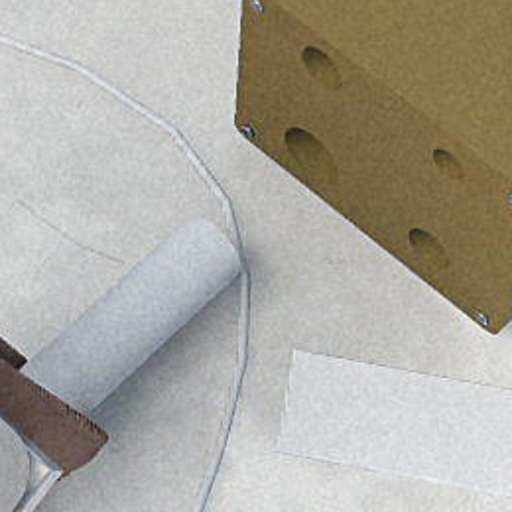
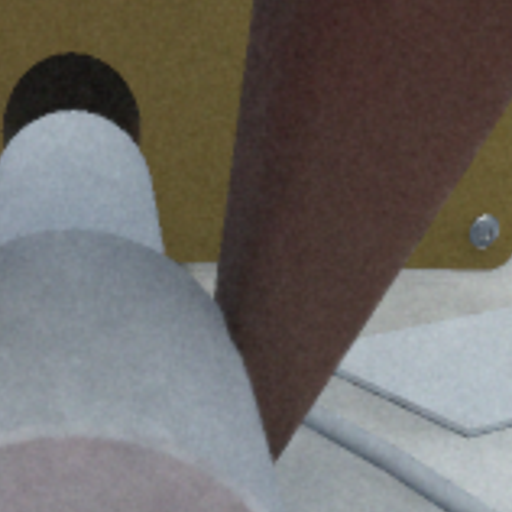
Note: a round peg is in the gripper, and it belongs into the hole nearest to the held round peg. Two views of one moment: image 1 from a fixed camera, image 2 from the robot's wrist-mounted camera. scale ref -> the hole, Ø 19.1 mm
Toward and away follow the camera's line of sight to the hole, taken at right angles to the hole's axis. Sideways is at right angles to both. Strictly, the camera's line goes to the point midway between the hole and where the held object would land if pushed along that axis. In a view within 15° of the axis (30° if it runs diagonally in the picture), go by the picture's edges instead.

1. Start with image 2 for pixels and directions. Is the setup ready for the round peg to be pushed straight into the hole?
Yes. It's lined up and straight, so guide it straight in.
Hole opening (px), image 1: (311, 156)
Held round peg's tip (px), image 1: (214, 245)
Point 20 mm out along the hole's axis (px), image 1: (260, 203)
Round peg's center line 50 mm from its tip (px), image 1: (72, 374)
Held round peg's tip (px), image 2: (72, 203)
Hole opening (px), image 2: (71, 133)
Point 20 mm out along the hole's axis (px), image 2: (72, 168)
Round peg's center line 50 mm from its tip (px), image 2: (72, 350)
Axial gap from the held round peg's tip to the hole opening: 37.3 mm
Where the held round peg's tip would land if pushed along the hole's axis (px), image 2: (71, 132)
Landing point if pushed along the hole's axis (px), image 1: (311, 155)
